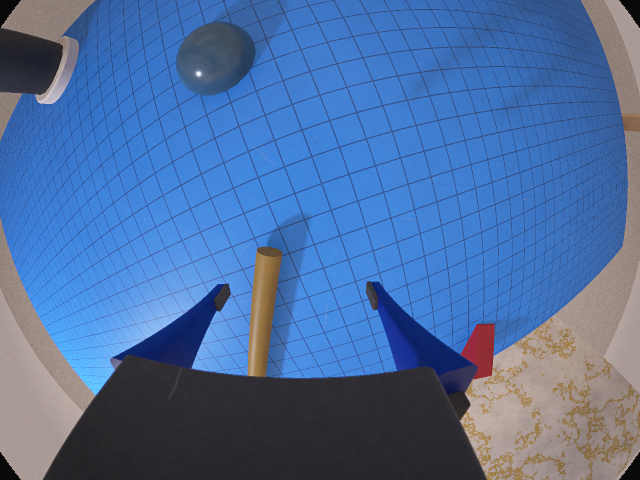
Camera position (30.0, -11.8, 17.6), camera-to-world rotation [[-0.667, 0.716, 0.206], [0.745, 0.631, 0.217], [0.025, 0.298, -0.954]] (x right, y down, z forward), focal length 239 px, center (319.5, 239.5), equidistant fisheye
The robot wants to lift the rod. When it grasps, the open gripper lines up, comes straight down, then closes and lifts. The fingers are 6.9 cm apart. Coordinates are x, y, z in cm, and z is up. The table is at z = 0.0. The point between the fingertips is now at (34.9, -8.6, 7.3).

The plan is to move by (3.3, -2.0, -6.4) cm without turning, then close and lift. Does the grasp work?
Yes.

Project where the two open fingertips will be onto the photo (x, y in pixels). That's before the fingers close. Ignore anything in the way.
(214, 260) and (299, 259)

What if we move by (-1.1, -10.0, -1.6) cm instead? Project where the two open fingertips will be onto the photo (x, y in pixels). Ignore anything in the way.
(132, 155) and (232, 136)

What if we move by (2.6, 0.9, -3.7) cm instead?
(237, 295) and (336, 294)
